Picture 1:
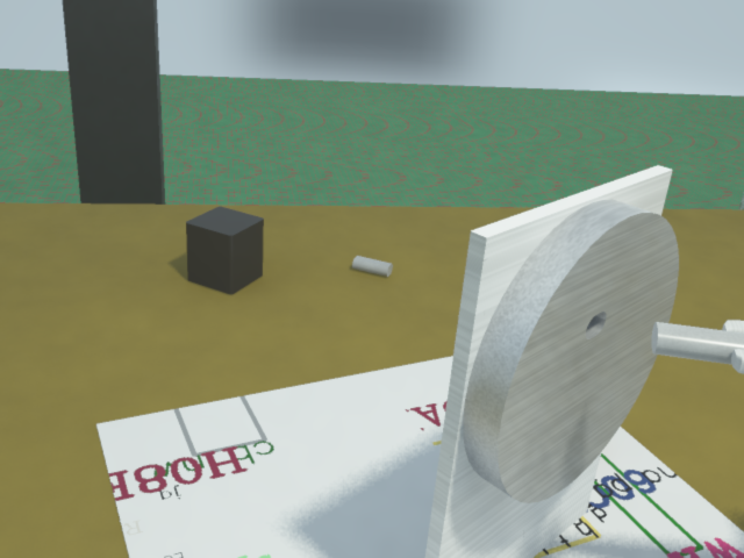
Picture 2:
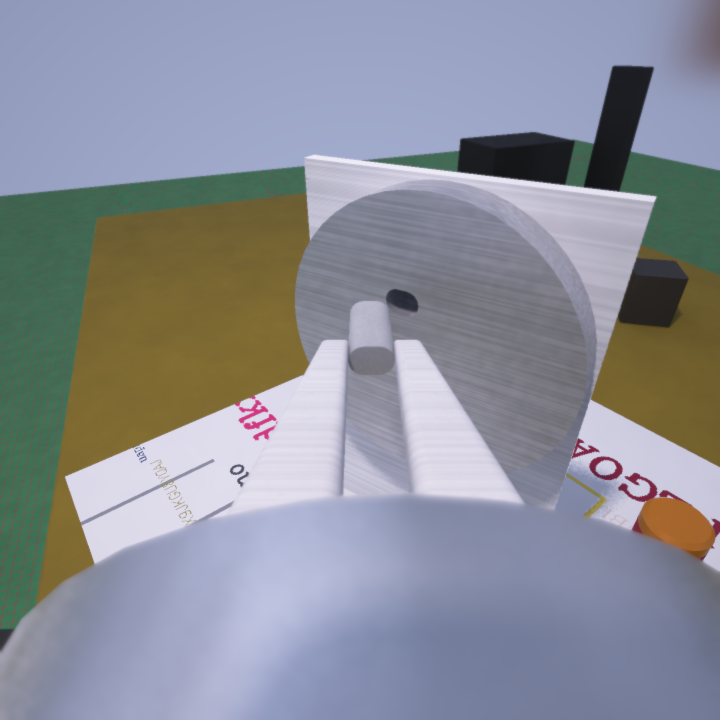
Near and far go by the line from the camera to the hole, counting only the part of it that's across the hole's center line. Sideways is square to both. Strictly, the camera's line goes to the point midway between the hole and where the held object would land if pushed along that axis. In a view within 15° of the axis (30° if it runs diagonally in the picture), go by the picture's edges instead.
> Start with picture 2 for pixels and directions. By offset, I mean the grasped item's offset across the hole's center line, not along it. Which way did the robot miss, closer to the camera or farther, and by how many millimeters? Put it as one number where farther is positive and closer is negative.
-3 mm
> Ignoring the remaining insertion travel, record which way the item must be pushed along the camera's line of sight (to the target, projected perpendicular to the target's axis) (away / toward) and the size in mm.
Away, 3 mm
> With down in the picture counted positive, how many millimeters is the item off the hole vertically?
-4 mm
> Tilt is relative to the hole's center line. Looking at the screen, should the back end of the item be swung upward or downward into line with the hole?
upward
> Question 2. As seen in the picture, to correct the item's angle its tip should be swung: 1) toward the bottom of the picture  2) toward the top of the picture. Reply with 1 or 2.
1
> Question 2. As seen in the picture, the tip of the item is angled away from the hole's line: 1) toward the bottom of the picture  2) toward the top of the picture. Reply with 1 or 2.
2
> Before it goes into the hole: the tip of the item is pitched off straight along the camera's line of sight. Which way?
Away from the lens
